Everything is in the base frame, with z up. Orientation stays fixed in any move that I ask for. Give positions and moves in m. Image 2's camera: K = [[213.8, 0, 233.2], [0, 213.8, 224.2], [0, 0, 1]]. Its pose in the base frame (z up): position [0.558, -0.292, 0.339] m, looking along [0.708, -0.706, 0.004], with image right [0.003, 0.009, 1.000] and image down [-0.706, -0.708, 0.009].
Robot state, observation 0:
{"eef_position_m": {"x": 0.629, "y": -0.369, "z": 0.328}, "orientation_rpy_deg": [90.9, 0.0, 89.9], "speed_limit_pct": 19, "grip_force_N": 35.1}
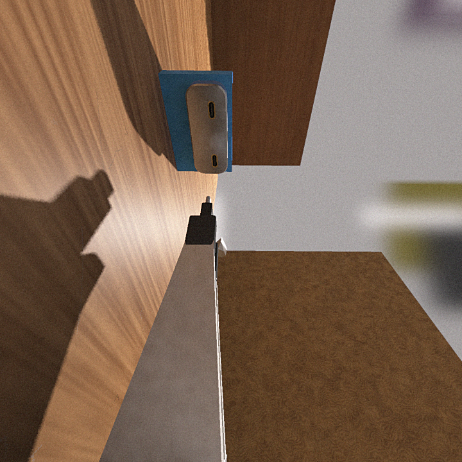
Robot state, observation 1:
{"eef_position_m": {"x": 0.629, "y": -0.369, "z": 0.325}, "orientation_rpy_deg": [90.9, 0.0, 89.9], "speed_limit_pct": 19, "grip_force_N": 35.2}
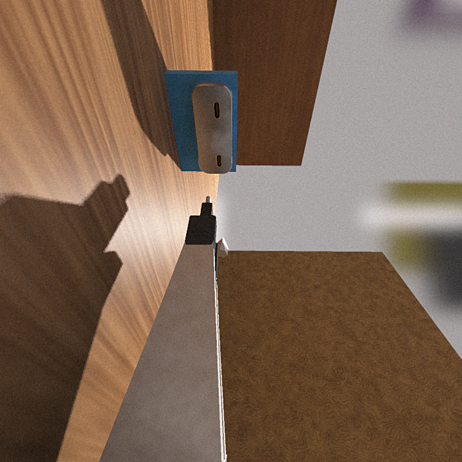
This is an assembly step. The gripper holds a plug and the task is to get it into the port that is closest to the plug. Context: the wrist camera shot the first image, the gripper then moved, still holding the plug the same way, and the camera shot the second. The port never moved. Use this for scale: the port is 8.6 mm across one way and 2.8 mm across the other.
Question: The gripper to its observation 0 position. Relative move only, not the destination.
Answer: {"x": 0.000, "y": 0.000, "z": 0.003}
